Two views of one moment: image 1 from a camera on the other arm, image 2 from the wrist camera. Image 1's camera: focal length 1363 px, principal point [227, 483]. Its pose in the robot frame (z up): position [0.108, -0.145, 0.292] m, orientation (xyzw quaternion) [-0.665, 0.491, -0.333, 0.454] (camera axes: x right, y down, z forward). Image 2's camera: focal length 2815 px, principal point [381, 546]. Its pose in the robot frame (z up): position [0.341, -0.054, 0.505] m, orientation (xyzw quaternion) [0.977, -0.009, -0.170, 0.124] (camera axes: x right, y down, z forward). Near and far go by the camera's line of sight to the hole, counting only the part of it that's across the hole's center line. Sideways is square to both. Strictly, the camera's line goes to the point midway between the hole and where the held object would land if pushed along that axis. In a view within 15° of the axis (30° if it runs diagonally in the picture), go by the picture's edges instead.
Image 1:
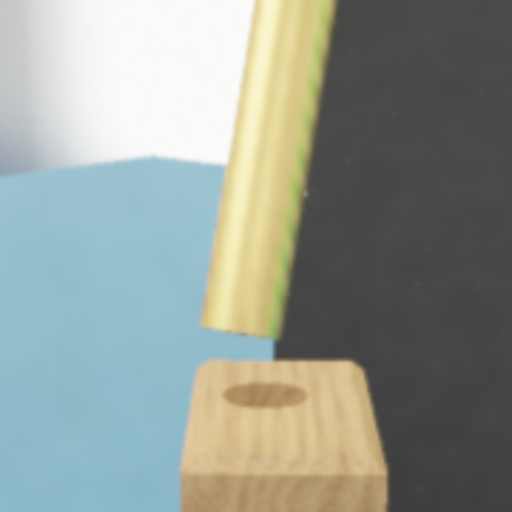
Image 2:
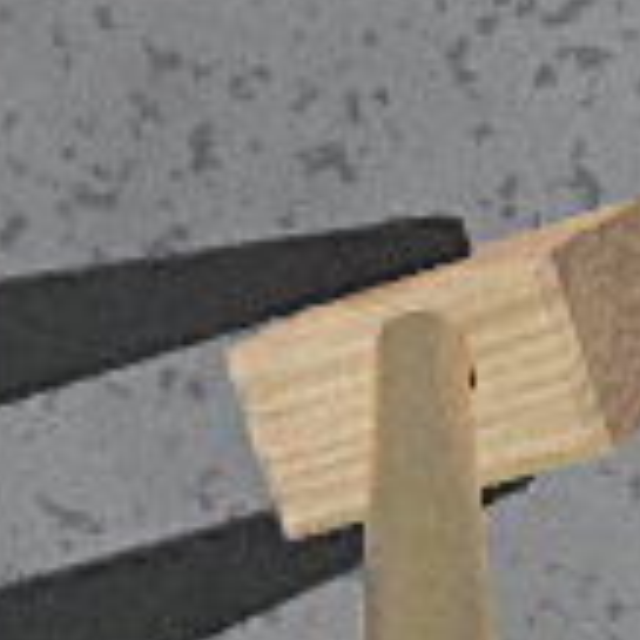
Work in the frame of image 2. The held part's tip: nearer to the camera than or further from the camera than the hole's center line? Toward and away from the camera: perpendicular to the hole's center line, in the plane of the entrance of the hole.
Nearer
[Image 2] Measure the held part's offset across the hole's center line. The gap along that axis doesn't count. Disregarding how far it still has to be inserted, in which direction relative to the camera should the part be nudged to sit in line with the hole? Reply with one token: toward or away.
away
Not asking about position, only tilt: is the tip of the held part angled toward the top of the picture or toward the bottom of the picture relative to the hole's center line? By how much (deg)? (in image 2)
13° up
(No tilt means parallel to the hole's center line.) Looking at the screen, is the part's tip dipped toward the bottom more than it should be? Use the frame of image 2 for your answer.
No
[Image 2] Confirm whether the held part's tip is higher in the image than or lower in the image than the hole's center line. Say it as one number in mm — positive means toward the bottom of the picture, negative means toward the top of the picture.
-2.2
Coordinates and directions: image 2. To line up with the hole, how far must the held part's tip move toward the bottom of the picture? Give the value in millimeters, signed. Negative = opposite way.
2.2
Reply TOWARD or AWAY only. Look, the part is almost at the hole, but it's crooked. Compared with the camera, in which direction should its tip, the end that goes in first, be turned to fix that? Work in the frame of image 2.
TOWARD
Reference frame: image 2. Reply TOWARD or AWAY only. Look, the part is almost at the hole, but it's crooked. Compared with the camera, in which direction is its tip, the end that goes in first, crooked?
AWAY
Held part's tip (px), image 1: [240, 333]
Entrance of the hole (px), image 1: [265, 394]
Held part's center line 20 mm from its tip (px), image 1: [269, 157]
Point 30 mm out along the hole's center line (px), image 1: [267, 124]
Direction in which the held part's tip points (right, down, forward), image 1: [-0.16, 0.98, 0.08]
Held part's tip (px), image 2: [419, 356]
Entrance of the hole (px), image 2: [427, 379]
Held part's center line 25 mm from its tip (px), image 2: [421, 427]
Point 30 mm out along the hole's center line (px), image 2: [321, 443]
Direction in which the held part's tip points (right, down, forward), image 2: [0.01, -0.31, 0.95]
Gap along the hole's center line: 6.5 mm
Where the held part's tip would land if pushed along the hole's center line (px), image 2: [440, 344]
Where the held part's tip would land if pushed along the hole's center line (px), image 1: [240, 388]
